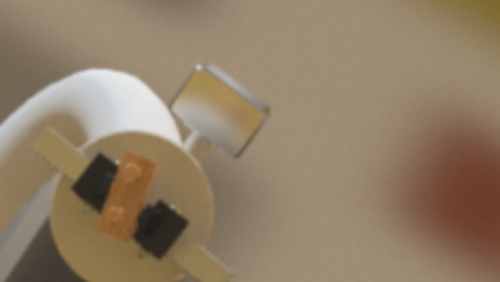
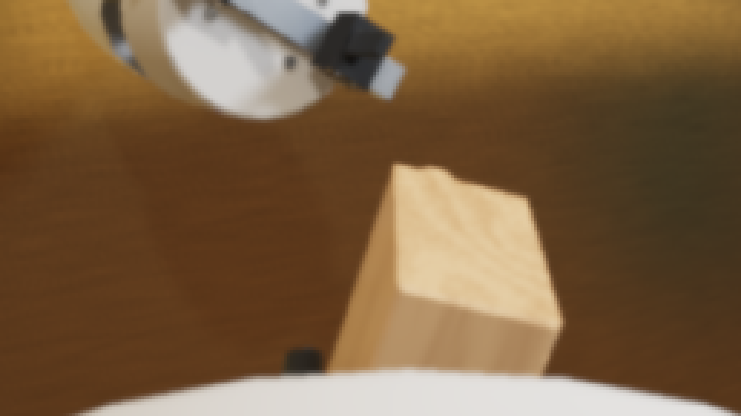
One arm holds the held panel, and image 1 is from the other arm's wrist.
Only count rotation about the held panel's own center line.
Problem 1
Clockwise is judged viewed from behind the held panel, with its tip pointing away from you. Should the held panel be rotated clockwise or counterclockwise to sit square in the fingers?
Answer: counterclockwise
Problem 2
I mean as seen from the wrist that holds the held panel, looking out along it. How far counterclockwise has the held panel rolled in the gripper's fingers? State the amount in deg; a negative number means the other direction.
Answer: -17
